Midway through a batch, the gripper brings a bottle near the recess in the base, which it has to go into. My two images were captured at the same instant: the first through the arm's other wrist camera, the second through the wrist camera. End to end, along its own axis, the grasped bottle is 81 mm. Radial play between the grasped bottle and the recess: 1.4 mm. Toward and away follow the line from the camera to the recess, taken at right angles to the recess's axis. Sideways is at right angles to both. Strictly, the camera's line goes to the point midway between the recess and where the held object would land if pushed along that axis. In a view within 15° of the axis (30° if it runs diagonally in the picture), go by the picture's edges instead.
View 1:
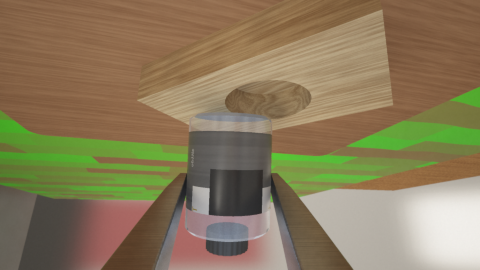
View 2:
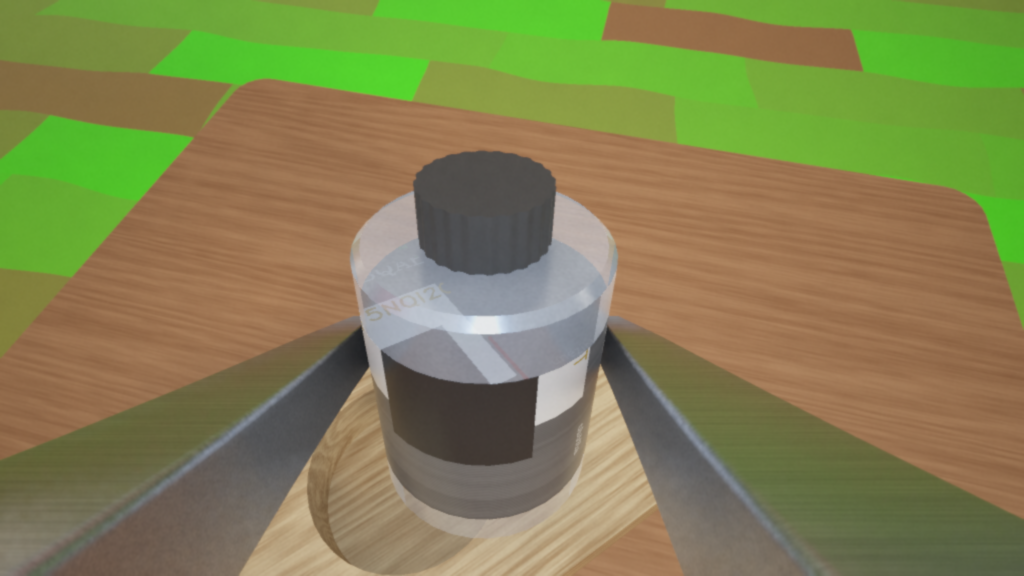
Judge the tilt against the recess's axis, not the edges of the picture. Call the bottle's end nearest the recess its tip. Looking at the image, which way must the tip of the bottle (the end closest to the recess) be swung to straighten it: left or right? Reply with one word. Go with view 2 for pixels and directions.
right
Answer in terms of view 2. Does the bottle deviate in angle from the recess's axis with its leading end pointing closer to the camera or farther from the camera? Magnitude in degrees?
closer, 15°
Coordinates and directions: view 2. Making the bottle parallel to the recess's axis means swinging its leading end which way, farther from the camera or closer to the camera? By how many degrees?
farther, 15°
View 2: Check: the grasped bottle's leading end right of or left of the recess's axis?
right
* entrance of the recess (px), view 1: (267, 103)
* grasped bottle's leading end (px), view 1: (231, 117)
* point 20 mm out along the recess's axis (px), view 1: (268, 132)
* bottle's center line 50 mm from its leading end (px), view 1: (228, 197)
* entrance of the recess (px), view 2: (405, 467)
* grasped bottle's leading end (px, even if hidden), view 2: (486, 449)
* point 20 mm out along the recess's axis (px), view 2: (393, 443)
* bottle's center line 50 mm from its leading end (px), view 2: (485, 309)
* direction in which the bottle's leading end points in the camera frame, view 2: [-0.03, 0.79, 0.62]
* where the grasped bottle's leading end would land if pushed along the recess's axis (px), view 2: (487, 460)
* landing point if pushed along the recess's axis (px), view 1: (231, 104)
